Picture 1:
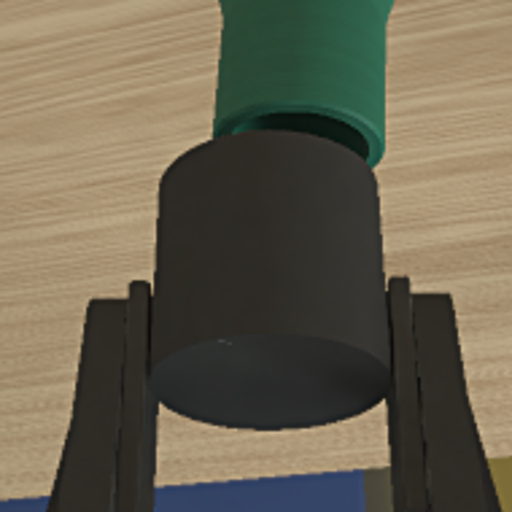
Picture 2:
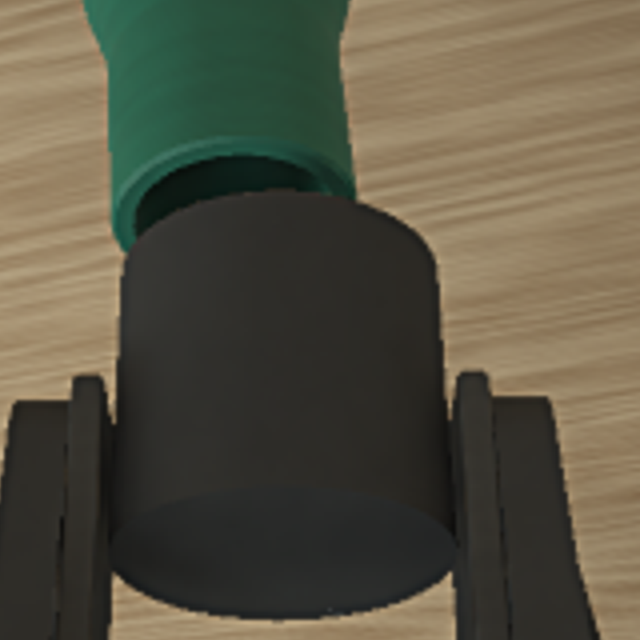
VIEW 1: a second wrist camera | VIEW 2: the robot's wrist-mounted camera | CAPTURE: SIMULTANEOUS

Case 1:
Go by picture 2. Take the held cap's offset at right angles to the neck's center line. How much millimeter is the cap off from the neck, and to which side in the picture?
3.1 mm to the right
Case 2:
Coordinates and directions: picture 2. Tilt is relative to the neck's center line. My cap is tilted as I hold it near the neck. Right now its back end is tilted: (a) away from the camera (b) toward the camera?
a
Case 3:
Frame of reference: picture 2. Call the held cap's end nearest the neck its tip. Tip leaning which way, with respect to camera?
Toward the camera.
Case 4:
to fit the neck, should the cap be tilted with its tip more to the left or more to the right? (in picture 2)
left
